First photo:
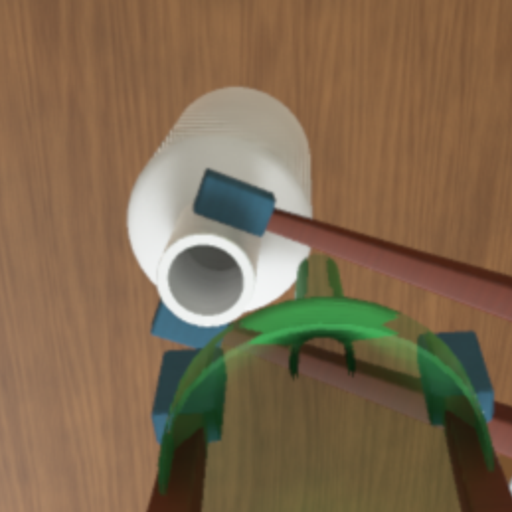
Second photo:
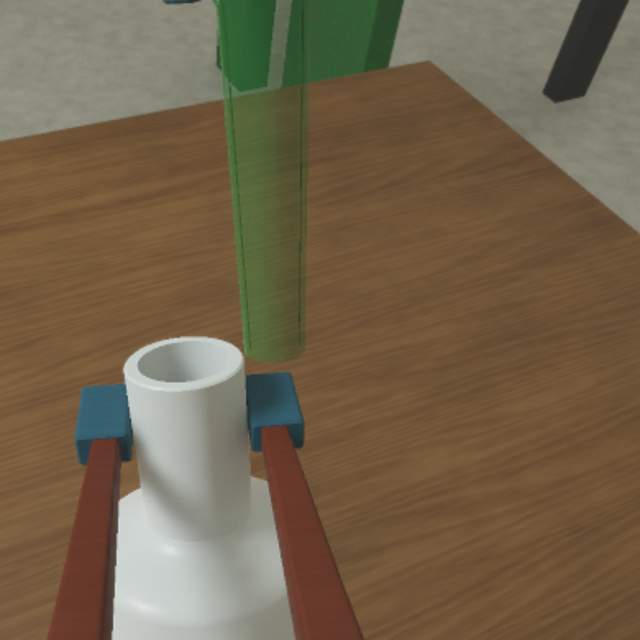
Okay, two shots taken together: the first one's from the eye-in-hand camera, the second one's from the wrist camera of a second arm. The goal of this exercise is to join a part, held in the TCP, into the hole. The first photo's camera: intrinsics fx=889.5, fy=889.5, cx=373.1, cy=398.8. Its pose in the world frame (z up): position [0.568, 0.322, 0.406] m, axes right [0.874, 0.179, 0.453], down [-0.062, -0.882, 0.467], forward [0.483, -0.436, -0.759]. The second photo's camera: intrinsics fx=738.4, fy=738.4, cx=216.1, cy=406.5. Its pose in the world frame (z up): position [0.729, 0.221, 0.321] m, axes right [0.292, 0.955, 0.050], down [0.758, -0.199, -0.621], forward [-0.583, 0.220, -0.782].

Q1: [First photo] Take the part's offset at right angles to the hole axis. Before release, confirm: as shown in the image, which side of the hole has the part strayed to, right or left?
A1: Right
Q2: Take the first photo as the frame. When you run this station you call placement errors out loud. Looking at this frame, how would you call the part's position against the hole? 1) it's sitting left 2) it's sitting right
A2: 2
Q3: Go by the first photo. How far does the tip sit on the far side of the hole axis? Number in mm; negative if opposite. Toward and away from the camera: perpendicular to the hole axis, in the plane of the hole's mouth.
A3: -9.4
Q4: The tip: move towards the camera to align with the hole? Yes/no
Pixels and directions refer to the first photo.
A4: No
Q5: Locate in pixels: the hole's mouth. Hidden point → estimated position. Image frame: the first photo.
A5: [205, 280]
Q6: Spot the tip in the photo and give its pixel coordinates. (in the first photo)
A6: [318, 274]
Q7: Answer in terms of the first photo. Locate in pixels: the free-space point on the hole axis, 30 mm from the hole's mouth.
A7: [192, 329]
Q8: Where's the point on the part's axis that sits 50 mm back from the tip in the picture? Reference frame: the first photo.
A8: [322, 367]
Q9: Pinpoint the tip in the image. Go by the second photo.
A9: [274, 349]
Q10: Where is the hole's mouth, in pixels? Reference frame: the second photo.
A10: [183, 360]
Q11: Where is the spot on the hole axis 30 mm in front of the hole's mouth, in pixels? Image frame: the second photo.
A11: [168, 205]
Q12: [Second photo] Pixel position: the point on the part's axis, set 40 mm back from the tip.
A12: [265, 77]
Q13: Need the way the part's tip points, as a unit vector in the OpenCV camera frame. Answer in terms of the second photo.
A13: [0.07, 0.87, 0.49]
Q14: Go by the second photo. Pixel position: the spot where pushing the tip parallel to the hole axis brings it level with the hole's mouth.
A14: [276, 410]
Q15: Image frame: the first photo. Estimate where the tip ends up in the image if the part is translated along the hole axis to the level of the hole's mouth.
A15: [317, 258]
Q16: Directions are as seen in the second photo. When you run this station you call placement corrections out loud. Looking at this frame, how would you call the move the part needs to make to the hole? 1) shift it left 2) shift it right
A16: 1
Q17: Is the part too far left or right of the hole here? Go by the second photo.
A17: right
